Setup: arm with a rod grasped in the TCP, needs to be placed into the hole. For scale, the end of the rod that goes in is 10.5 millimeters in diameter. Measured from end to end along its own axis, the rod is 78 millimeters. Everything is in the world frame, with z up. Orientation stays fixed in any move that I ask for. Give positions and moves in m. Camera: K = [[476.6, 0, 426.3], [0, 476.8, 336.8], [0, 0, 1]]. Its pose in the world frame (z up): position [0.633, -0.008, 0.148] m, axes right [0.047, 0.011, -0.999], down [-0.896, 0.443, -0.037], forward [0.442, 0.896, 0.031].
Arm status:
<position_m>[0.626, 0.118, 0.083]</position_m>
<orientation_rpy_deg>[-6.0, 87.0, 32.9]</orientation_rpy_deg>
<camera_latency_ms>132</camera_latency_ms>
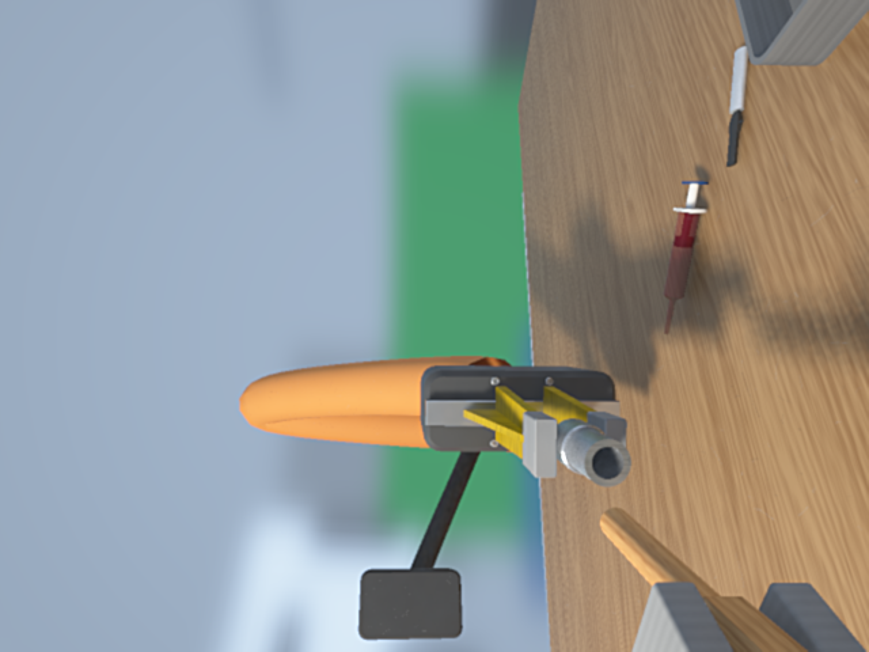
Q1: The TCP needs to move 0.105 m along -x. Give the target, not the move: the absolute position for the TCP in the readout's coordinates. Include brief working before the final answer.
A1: Now at [0.626, 0.118, 0.083]
Move by [-0.105, 0.000, 0.000]
x: 0.626 - 0.105 = 0.521
y: 0.118 + 0.000 = 0.118
z: 0.083 + 0.000 = 0.083
Answer: [0.521, 0.118, 0.083]
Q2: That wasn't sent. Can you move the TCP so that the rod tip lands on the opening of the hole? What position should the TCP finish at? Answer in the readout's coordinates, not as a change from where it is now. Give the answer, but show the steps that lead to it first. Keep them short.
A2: Now at [0.626, 0.118, 0.083]
Move by [0.020, -0.002, 0.001]
x: 0.626 + 0.020 = 0.646
y: 0.118 - 0.002 = 0.116
z: 0.083 + 0.001 = 0.084
Answer: [0.646, 0.116, 0.084]
